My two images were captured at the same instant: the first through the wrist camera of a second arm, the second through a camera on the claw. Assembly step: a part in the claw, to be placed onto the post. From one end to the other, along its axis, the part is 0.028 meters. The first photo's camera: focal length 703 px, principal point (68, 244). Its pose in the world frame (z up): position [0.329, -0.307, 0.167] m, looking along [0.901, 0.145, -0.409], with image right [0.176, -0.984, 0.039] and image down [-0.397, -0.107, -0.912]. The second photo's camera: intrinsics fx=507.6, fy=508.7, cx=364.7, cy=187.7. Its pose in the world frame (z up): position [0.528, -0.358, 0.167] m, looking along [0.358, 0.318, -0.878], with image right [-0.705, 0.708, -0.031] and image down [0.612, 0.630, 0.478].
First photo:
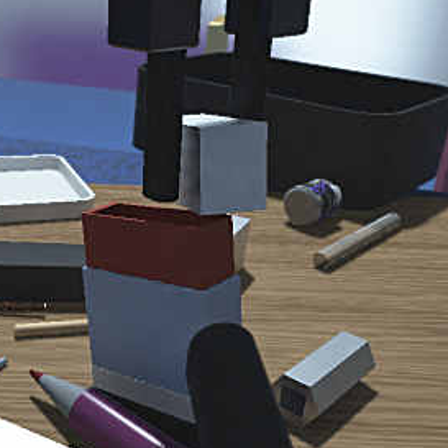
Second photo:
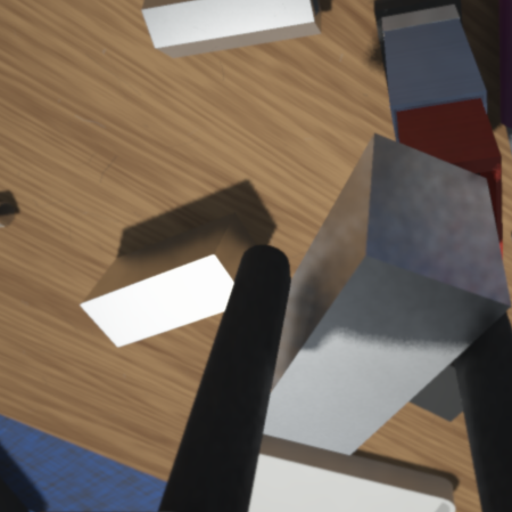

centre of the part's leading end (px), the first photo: (202, 199)

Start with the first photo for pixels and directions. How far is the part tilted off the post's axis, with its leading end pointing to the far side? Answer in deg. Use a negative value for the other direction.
-3

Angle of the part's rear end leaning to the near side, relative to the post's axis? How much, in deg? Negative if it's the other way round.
-3

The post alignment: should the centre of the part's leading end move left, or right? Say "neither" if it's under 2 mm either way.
left

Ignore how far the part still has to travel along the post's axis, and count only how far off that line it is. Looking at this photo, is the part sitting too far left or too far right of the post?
It's sitting too far right.
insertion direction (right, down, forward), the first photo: [0.10, 0.96, 0.27]

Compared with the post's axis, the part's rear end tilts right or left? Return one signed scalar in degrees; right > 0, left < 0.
2
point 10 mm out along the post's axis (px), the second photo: (467, 296)
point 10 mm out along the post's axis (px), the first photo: (150, 186)

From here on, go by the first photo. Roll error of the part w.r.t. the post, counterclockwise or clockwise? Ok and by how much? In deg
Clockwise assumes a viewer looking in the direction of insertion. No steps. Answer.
clockwise, 35°
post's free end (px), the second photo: (460, 259)
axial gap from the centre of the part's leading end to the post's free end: 1.6 mm
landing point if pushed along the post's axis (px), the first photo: (203, 203)
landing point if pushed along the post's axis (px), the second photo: (365, 247)

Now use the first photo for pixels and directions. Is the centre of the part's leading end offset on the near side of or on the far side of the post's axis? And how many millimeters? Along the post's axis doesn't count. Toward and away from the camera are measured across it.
far side, 11.1 mm

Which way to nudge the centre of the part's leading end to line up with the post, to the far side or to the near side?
near side
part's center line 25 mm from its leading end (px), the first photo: (202, 129)
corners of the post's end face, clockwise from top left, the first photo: (81, 213), (114, 202), (232, 215), (200, 228)
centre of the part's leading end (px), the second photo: (365, 252)

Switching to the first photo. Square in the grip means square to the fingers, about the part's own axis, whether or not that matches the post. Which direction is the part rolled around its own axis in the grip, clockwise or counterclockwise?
clockwise
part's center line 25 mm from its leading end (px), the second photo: (357, 360)
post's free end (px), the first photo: (152, 214)

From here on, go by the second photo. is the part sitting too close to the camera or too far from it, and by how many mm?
too close to the camera, 6.5 mm

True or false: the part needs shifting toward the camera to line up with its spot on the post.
False
